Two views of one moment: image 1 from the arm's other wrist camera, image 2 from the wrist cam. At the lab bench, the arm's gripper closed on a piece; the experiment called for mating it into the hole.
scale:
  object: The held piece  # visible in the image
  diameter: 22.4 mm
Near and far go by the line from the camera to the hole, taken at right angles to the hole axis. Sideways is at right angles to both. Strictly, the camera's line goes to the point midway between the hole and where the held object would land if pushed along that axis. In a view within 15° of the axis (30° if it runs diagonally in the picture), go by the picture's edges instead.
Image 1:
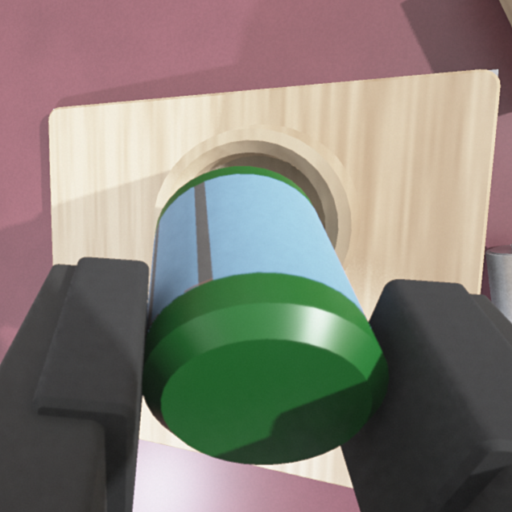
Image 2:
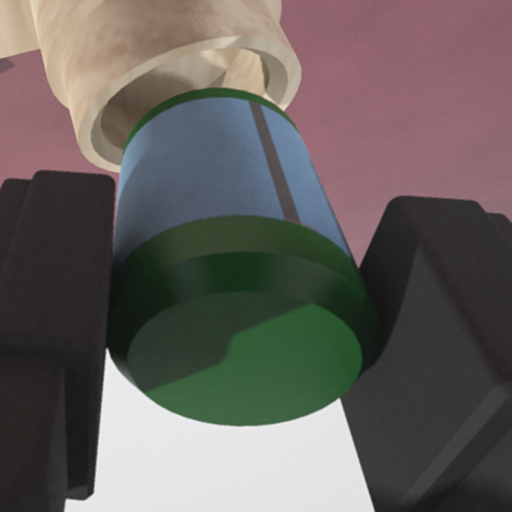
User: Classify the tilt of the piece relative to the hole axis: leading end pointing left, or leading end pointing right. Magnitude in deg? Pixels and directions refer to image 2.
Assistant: Right, 7°

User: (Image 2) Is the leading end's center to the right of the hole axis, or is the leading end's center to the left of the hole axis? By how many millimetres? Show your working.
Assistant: Leading end at (209, 158), hole at (188, 117)
Gap along the axis ≈ 6.7 mm
Pushed straight in, it lands at (192, 116)
Its miss has a component of 4.2 px right
Scale that way ≈ 7.55 px/mm
Offset = 4.2 / 7.55 = 0.6 mm
Final answer: Right, 0.6 mm

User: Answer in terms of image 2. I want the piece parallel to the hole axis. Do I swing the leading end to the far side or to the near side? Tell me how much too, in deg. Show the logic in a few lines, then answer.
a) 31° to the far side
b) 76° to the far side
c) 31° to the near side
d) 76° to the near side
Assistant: If it were straight, the piece would be seen about 66° from end-on
It's seen about 35° from end-on
Its rear end leans 66 - 35 = 31° to the near side, so its leading end points to the far side
Final answer: c
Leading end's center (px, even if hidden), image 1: (232, 231)
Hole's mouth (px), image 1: (243, 227)
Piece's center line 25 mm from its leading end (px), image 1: (255, 368)
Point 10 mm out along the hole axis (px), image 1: (232, 233)
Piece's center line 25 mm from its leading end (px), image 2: (233, 318)
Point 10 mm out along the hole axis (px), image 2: (213, 181)
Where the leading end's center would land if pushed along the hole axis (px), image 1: (240, 227)
